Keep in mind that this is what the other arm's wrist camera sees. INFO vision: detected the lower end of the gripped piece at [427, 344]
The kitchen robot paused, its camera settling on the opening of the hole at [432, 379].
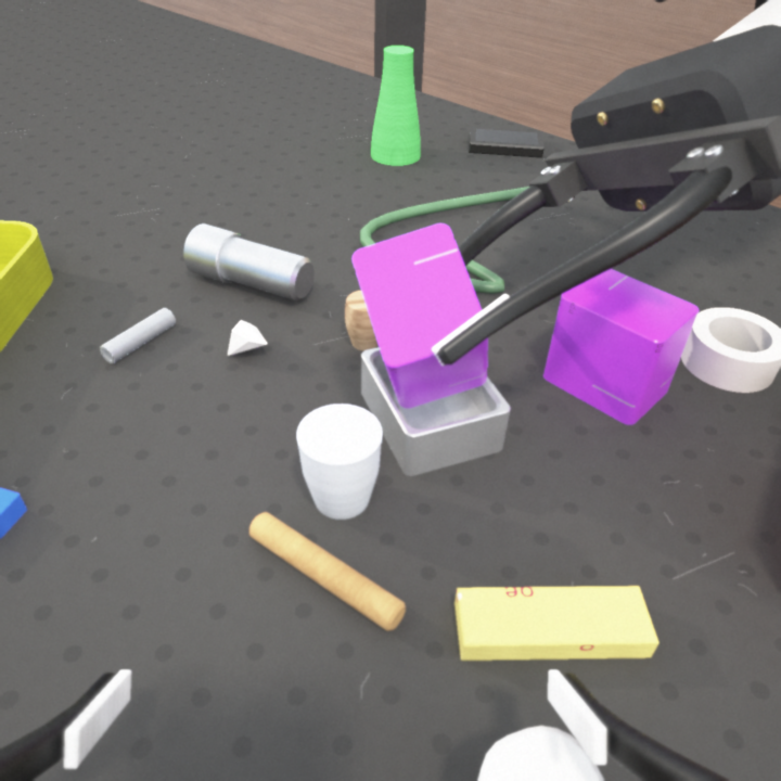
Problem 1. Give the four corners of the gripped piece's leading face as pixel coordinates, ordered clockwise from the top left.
[370, 309], [451, 283], [488, 382], [402, 410]
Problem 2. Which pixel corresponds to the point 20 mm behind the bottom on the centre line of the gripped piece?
[423, 324]
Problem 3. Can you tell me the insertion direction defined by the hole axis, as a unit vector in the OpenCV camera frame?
[-0.02, 0.75, 0.66]
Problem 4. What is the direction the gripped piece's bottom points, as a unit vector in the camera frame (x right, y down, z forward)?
[0.12, 0.33, 0.94]
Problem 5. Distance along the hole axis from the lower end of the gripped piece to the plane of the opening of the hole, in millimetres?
14 mm
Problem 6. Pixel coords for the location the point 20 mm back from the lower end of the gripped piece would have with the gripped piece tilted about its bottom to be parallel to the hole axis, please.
[430, 304]
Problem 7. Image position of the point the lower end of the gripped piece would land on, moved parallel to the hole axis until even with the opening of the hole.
[425, 371]
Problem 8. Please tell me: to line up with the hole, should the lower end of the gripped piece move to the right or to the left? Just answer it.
Right
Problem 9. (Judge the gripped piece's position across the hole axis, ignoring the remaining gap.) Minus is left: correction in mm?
3 mm
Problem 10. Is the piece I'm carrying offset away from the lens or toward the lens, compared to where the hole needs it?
It's offset away from the lens.
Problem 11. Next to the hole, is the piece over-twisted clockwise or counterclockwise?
clockwise
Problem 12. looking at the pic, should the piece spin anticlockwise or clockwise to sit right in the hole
anticlockwise
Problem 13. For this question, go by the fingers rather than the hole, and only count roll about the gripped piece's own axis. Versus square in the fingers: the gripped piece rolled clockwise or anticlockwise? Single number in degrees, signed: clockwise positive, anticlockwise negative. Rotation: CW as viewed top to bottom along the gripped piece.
20
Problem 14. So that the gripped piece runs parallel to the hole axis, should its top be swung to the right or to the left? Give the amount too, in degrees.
Right, 6°
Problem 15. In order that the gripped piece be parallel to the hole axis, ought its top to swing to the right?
Yes
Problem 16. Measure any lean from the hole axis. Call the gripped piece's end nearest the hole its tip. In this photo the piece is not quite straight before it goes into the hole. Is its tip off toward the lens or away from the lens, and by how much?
Away from the lens, 30°
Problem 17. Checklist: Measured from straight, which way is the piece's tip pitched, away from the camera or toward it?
The tip is pitched 30° away from the camera.
